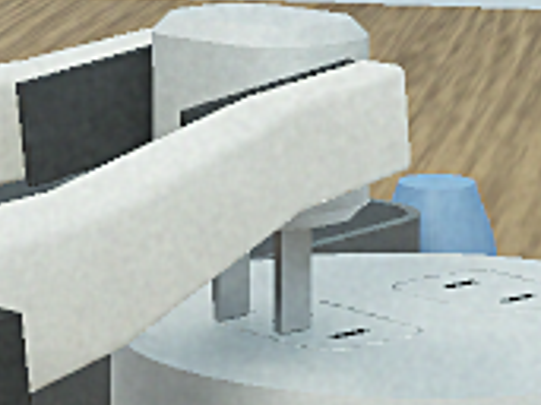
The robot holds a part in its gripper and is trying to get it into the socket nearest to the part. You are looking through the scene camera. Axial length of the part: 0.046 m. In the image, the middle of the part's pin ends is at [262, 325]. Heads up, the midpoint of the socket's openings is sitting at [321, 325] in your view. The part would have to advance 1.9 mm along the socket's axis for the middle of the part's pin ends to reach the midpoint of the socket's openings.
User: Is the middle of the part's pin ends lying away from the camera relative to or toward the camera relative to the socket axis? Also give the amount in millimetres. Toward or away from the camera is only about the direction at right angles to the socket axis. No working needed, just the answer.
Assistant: toward, 7.3 mm
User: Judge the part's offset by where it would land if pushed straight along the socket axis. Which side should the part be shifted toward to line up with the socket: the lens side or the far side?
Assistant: the far side
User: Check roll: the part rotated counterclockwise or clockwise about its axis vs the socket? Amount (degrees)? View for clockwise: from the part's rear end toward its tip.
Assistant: counterclockwise, 5.4°
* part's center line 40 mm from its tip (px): [260, 54]
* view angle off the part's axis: 76.9°
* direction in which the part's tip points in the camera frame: [-0.01, 0.96, 0.26]
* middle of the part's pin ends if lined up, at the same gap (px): [321, 313]
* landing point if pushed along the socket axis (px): [262, 337]
